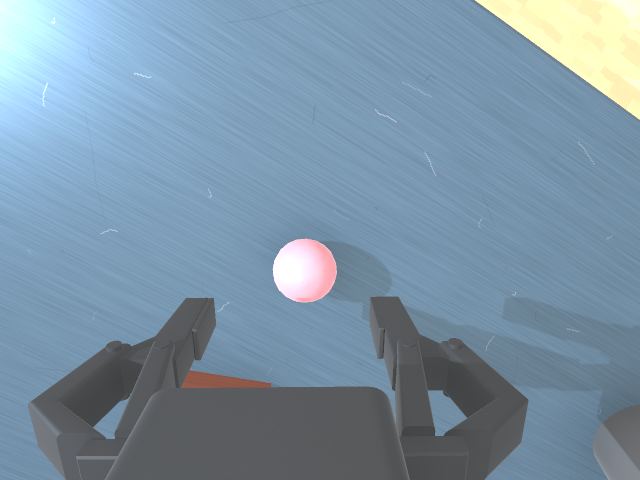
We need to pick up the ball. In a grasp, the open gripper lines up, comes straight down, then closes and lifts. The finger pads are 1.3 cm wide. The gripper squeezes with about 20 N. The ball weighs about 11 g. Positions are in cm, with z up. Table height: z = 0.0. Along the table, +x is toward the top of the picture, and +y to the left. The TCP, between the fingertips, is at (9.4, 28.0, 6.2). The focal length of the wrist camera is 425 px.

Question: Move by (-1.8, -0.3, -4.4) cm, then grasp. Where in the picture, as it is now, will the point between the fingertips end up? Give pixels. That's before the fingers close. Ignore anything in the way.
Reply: (303, 301)

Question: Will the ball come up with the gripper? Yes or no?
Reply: No

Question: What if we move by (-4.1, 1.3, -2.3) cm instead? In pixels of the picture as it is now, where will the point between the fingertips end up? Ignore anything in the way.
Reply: (270, 363)

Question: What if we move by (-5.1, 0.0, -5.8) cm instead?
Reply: (299, 342)

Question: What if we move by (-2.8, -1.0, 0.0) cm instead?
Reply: (315, 369)
